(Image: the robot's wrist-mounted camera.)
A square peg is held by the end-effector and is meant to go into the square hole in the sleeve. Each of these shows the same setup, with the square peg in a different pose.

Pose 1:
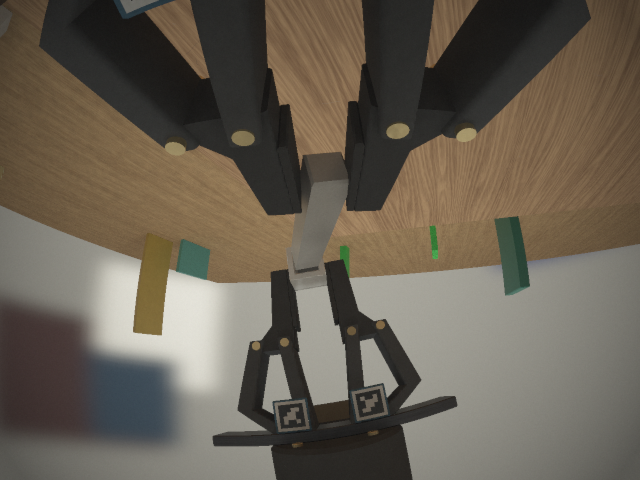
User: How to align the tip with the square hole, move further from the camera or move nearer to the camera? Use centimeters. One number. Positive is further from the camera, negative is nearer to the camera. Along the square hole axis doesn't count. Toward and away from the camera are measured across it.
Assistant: 0.00

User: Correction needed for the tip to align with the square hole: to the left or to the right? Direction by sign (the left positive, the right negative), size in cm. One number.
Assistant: 0.00
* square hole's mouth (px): [305, 260]

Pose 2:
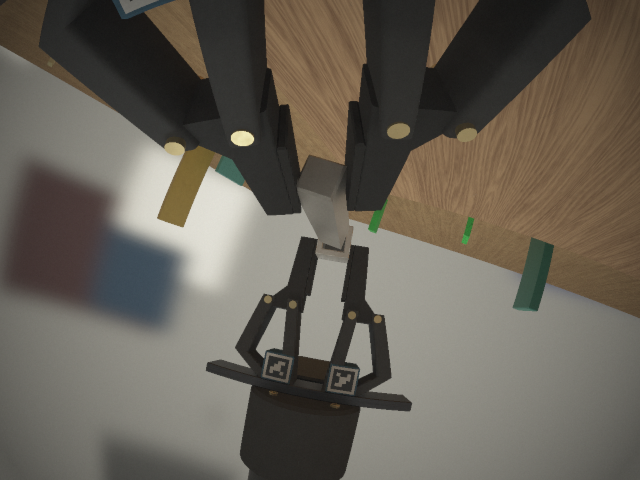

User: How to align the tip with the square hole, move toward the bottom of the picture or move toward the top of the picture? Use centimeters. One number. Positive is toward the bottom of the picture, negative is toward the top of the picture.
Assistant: -0.01

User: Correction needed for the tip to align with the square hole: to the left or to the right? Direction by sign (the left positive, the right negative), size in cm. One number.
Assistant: 0.00

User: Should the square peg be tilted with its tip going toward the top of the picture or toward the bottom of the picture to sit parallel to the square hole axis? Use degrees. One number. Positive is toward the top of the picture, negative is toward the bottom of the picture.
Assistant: 1
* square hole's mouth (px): [334, 239]

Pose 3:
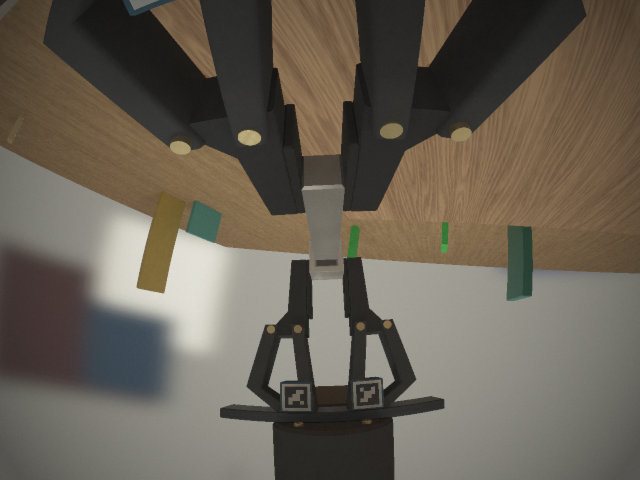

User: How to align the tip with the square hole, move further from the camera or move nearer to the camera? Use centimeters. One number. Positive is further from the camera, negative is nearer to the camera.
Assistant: 0.00

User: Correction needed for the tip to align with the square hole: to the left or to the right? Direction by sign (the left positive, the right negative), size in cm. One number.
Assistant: 0.00

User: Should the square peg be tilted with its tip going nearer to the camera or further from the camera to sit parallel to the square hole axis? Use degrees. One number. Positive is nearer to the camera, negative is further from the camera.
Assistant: 0
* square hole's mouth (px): [326, 255]

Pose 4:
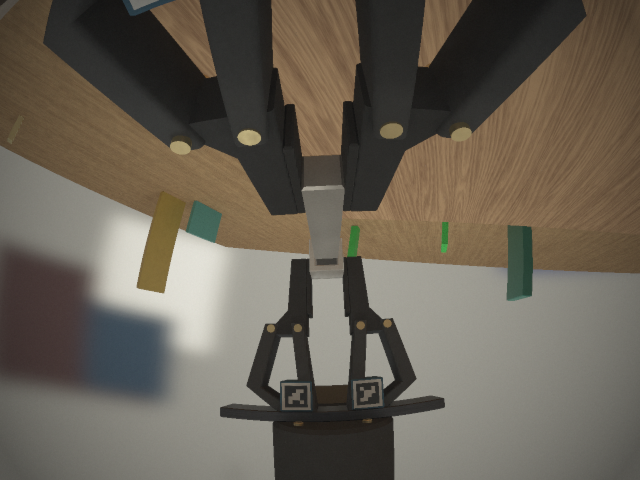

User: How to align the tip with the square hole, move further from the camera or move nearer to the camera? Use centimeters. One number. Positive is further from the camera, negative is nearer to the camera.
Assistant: -0.01

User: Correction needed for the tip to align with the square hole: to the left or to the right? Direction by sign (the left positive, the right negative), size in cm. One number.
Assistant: 0.01

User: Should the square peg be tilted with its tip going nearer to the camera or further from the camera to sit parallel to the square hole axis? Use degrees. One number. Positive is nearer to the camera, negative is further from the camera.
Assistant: 1
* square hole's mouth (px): [326, 254]
